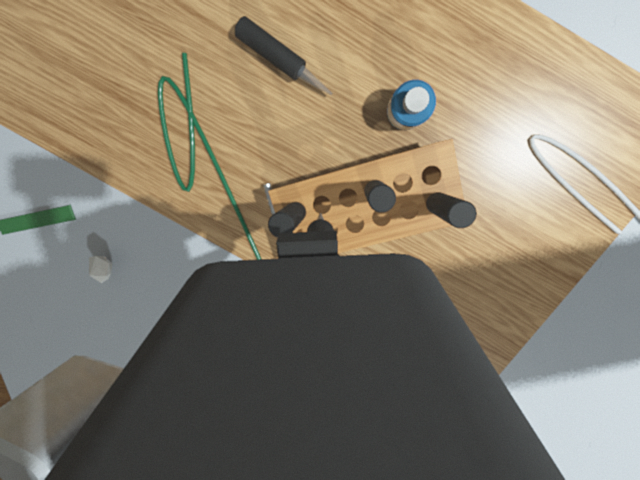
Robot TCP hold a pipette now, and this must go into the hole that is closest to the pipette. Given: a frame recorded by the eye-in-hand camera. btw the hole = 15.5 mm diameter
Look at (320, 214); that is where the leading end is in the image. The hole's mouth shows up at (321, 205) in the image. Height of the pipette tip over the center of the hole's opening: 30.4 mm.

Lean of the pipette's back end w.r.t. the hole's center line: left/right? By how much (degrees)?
right, 5°
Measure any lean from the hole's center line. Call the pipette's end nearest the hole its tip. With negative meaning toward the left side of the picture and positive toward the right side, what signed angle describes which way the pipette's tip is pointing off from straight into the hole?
-5°
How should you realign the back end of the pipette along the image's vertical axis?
Tilt it up
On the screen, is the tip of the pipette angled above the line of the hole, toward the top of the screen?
Yes
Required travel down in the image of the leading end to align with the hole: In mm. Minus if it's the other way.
-3.1
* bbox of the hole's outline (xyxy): [312, 195, 331, 214]
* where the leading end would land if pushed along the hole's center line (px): (323, 208)
